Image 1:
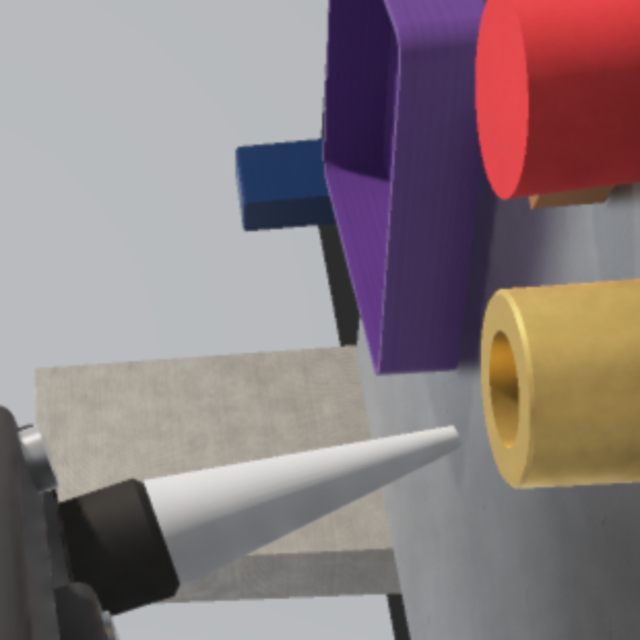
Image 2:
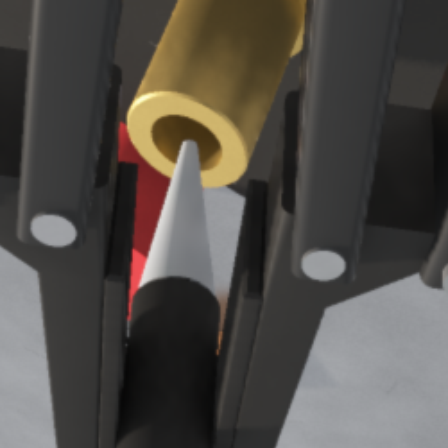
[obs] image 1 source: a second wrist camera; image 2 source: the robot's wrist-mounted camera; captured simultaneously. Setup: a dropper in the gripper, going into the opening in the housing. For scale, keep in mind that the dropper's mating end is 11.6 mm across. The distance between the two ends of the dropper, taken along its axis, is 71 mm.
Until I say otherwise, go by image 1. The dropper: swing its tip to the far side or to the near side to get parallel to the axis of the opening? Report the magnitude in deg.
near side, 1°
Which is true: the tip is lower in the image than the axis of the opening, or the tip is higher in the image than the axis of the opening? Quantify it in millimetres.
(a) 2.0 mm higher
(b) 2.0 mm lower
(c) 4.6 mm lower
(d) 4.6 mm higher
c
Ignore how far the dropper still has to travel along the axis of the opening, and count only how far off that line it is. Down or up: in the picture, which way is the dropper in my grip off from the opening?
down
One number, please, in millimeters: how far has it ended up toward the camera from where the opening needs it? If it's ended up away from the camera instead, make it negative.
+6.3 mm
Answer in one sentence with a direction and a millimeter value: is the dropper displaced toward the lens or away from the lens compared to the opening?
It is displaced 6.3 mm toward the lens.
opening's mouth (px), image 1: [503, 389]
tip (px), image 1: [456, 436]
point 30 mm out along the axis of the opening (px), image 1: [209, 408]
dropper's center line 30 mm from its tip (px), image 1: [169, 531]
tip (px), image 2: [189, 145]
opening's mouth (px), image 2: [186, 143]
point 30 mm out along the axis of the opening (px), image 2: [125, 290]
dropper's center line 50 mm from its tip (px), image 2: [167, 413]
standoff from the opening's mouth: 6.3 mm
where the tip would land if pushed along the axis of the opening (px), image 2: [202, 115]
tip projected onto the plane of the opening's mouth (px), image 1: [522, 432]
